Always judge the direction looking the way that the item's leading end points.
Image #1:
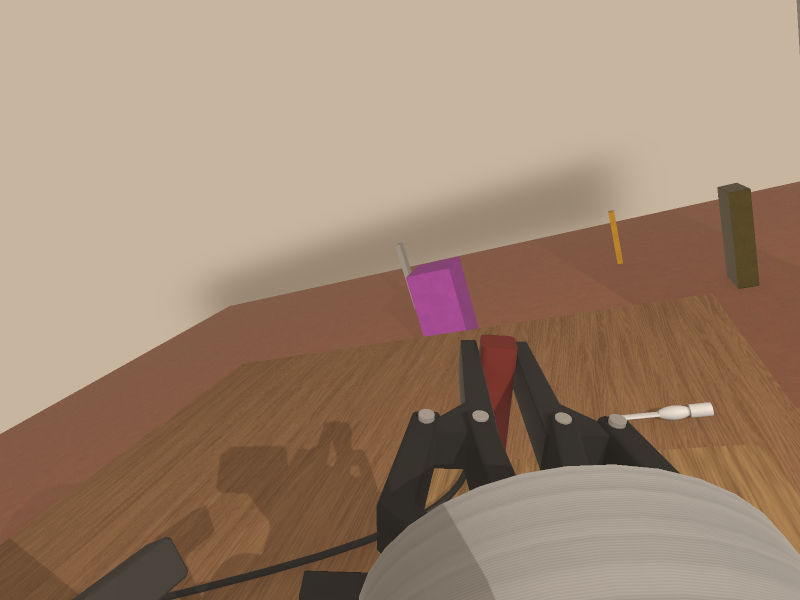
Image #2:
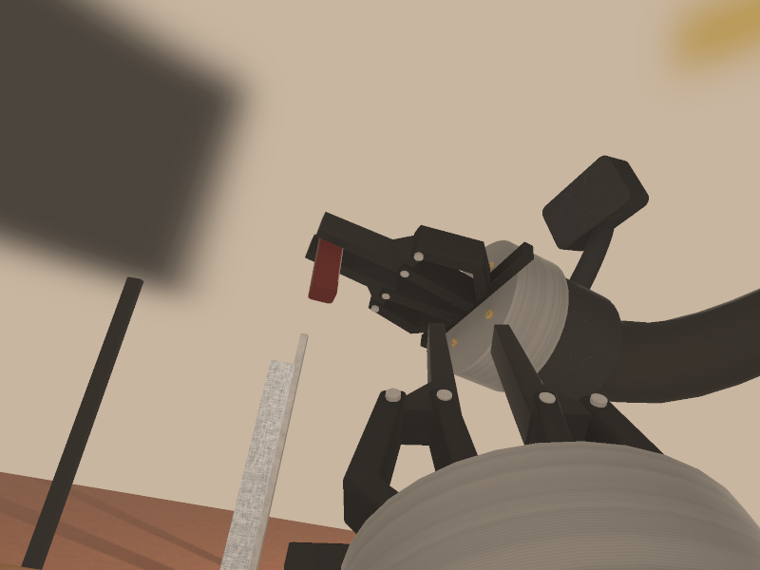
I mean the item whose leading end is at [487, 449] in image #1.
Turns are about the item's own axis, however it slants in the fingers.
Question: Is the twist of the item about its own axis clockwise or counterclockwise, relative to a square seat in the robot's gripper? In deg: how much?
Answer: clockwise, 5 degrees

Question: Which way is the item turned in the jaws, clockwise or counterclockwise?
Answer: clockwise
